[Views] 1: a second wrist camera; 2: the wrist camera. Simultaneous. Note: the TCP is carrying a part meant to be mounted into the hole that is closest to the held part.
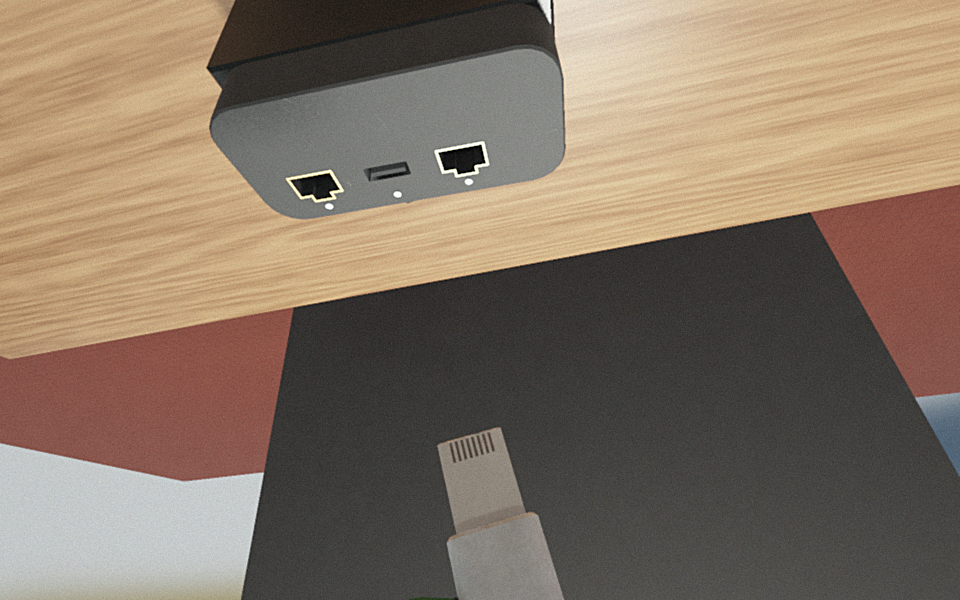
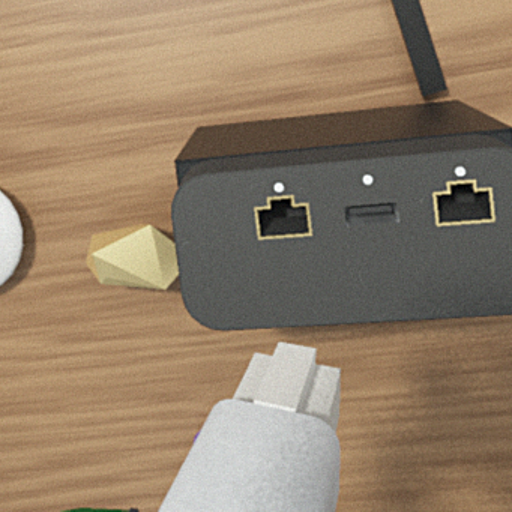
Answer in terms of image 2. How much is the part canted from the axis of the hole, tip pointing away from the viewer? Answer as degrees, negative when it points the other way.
-1
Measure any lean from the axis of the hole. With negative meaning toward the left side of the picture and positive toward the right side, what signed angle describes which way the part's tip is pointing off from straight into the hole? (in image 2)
+12°
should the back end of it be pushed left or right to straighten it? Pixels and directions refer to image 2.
right
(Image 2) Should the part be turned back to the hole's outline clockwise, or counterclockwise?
counterclockwise
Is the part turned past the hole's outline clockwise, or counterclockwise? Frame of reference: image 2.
clockwise
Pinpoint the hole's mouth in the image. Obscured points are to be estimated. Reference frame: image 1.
(462, 157)
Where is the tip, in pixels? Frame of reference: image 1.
(470, 440)
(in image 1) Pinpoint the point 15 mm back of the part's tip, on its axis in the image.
(492, 527)
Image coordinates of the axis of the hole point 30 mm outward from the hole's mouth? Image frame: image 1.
(466, 247)
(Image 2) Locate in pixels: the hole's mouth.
(283, 221)
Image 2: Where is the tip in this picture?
(296, 382)
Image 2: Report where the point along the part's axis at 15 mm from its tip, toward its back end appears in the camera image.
(273, 450)
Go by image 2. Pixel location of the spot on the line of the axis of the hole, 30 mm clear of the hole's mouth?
(284, 266)
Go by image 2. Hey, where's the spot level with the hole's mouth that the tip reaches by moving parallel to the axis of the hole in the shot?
(287, 220)
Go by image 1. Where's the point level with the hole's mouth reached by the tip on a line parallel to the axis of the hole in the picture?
(458, 159)
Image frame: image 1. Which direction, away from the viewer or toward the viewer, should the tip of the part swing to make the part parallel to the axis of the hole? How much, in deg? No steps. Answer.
Toward, 2°
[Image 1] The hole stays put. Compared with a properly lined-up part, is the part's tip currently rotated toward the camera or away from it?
The tip is rotated 2° away from the camera.
